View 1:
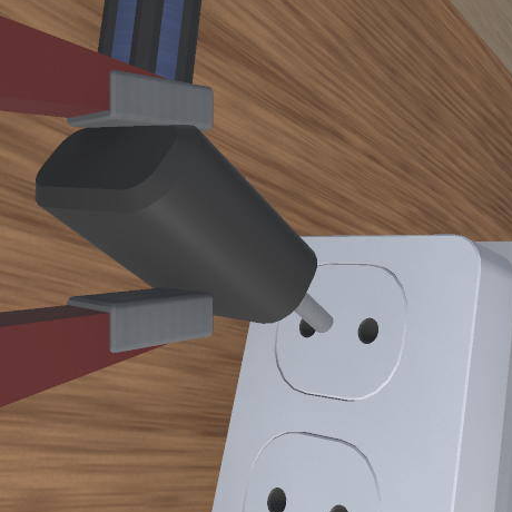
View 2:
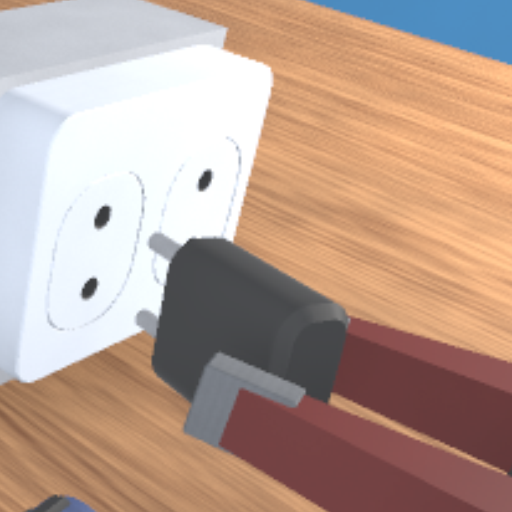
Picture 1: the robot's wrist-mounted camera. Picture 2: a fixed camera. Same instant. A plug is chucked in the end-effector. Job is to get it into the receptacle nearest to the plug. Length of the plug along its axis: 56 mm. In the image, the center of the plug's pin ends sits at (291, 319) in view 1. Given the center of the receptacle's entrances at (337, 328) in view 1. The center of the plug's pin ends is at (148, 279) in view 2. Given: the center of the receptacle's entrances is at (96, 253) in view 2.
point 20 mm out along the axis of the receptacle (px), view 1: (277, 315)
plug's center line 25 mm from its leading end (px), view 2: (212, 323)
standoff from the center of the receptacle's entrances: 16 mm
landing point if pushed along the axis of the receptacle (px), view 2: (96, 253)
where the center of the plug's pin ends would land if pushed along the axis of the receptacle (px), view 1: (337, 328)
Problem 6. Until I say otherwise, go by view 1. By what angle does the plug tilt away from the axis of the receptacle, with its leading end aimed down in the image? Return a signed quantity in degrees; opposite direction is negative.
+20
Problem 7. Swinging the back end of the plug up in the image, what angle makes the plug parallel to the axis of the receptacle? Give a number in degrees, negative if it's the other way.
-20
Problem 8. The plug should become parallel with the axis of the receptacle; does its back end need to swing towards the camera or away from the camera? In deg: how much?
4 degrees away
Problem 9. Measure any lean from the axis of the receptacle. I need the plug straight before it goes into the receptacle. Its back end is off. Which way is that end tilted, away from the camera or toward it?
Toward the camera.
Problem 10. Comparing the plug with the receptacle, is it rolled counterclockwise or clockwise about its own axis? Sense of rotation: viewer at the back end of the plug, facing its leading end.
clockwise
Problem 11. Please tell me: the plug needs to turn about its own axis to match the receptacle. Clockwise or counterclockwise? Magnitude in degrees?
2 degrees counterclockwise
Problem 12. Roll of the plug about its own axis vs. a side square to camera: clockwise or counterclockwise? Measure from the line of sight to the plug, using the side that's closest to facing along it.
counterclockwise
